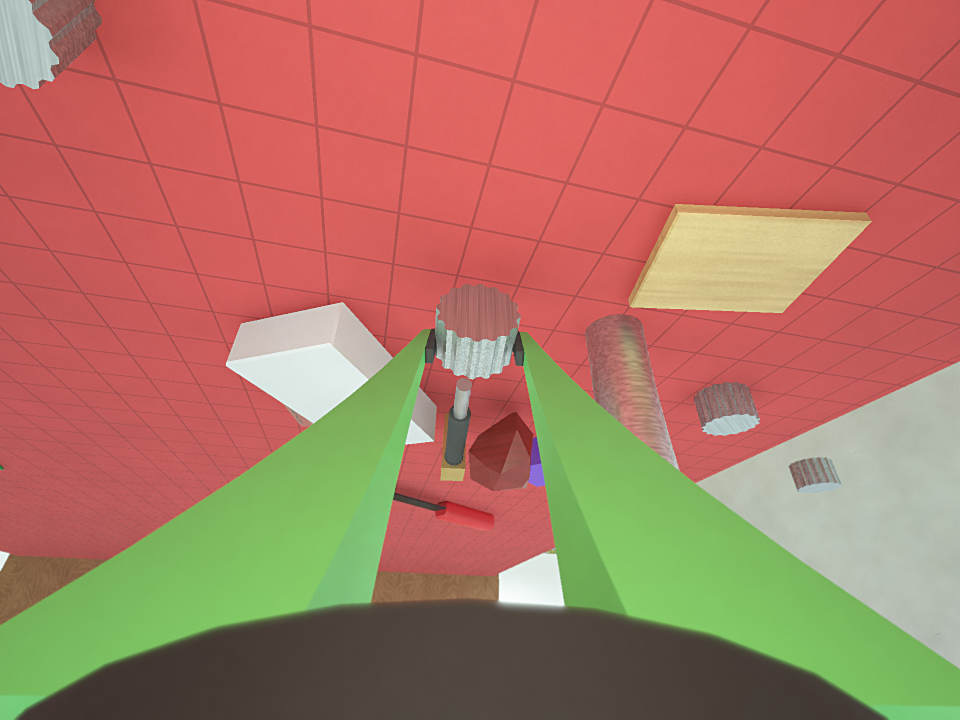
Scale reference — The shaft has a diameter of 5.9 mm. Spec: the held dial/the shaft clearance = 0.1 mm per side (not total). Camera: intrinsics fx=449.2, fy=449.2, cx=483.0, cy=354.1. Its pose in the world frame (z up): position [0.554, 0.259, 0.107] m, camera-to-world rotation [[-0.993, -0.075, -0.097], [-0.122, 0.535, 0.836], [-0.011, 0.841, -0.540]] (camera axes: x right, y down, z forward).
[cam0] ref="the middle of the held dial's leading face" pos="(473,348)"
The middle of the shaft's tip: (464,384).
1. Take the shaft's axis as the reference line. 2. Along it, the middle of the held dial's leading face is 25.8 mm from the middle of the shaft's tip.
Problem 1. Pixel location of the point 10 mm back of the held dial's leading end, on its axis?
(476,327)
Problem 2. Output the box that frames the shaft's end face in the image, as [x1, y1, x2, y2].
[456, 377, 471, 391]
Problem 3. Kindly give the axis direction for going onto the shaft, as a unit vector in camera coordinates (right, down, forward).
[-0.10, 0.54, 0.84]
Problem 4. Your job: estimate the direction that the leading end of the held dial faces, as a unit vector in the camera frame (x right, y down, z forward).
[-0.11, 0.66, 0.74]
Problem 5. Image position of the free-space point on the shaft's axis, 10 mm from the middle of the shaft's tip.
(466,371)
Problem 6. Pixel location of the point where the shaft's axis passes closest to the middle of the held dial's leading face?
(469,346)
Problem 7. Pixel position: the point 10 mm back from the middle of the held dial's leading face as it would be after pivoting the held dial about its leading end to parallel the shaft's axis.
(476,331)
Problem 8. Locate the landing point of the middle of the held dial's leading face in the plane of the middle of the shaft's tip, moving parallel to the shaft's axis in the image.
(467,386)
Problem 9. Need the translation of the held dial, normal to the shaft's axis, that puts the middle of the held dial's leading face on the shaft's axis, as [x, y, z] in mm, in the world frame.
[1.4, 0.0, -0.7]
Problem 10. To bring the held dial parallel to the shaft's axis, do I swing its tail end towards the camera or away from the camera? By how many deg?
9.1° towards
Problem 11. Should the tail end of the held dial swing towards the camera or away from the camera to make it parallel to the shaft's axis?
Towards
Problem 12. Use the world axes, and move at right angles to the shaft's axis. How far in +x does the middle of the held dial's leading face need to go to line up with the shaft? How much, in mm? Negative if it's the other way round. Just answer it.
1
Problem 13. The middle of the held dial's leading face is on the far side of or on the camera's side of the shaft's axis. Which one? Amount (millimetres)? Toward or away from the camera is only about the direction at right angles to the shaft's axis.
1 mm to the camera's side
